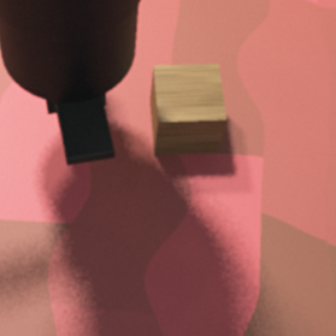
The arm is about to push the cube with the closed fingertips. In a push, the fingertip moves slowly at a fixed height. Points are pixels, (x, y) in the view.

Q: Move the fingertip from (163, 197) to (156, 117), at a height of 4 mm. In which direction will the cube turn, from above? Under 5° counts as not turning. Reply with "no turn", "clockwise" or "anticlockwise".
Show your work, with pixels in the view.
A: In the view, it goes mostly up.
The center of mass is at (186, 109). Projected to the push's height, it's at (183, 122).
The push's line passes left of the center of mass.
Pushing up, left of the center of mass, turns it clockwise.
Answer: clockwise
